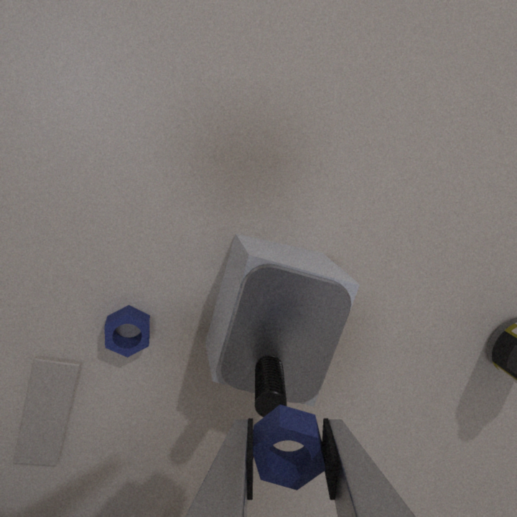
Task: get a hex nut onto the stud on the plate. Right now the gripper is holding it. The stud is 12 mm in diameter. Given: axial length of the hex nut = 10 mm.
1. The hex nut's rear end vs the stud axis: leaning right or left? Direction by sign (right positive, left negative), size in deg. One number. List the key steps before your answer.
Leading end at x=288, y=434
10 mm back along its center line: x=288, y=458
If it were straight, that would be at x=290, y=458
The difference has a component of 2.2 px left
At about 3.52 px/mm, that's 2.2 / 3.52 = 0.6 mm
Its rear end leans asin(0.6 / 10) = 3° that way, so its leading end points right
=> -3
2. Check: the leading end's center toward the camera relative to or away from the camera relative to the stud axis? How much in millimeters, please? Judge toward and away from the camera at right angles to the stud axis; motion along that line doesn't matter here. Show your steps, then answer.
Leading end at x=288, y=434, stud at x=270, y=405
Gap along the axis ≈ 18.7 mm
Pushed straight on, it lands at x=284, y=397
Its miss has a component of 7.7 px toward the camera
Scale that way ≈ 2.42 px/mm
Offset = 7.7 / 2.42 = 3.2 mm
=> Toward, 3.2 mm
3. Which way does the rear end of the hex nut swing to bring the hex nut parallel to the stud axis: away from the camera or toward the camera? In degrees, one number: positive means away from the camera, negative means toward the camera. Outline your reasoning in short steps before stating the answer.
Leading end at x=288, y=434
10 mm back along its center line: x=288, y=458
If it were straight, that would be at x=290, y=458
The difference has a component of 0.2 px toward the camera
At about 2.9 px/mm, that's 0.2 / 2.9 = 0.1 mm
Its rear end leans asin(0.1 / 10) = 1° that way, so its leading end points away from the camera
=> +1
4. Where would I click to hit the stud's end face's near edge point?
x=269, y=392
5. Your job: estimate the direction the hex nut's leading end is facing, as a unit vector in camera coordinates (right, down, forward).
[0.06, -0.27, 0.96]
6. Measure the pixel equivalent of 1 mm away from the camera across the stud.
2.4
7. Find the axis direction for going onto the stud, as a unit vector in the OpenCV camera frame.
[0.00, -0.27, 0.96]
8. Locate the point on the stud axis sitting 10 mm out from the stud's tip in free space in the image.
x=271, y=424
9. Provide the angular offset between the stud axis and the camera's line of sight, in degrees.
36 degrees
